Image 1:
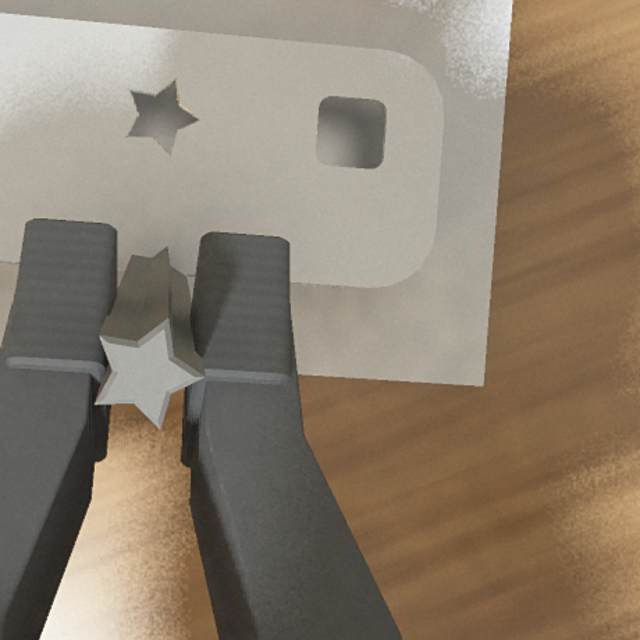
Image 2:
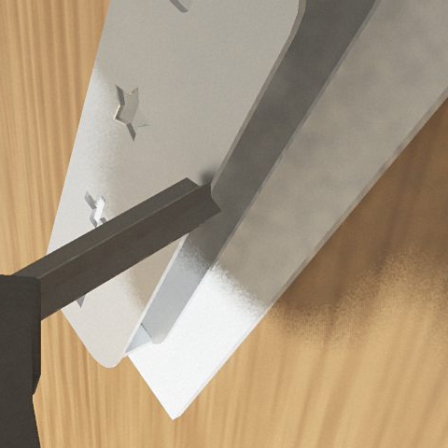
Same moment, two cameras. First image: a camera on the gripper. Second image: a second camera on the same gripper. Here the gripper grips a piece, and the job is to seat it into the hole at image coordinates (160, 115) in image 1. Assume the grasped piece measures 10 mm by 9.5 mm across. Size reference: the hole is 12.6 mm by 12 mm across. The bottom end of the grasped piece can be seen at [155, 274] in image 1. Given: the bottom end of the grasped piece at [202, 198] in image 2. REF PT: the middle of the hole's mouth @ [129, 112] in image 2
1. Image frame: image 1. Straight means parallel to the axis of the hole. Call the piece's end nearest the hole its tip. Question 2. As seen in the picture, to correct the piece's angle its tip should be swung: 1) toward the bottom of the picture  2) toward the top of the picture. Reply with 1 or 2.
1

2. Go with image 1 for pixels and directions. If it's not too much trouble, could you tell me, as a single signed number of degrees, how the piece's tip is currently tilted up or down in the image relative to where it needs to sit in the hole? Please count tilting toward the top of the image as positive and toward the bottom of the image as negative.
+7°

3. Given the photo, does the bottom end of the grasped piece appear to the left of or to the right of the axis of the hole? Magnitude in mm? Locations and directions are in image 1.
left, 0.9 mm

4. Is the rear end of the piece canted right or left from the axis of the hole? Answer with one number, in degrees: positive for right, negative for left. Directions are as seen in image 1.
-1

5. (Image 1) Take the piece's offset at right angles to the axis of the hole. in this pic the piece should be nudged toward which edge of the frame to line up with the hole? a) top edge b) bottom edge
a

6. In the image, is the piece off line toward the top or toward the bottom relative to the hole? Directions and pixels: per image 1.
Toward the bottom
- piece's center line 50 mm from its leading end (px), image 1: [151, 316]
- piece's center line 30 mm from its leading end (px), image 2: [88, 264]
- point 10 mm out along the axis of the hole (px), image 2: [91, 125]
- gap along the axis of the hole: 0.6 mm
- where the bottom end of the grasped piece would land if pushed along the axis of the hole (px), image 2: [205, 197]
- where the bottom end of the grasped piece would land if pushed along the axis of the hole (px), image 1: [155, 274]

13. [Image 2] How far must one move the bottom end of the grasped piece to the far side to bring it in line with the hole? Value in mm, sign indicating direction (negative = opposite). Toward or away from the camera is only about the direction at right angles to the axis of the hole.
15.8

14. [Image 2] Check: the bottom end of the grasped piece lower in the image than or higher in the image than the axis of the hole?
lower

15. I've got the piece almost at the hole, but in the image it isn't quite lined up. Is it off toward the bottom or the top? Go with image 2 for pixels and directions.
bottom
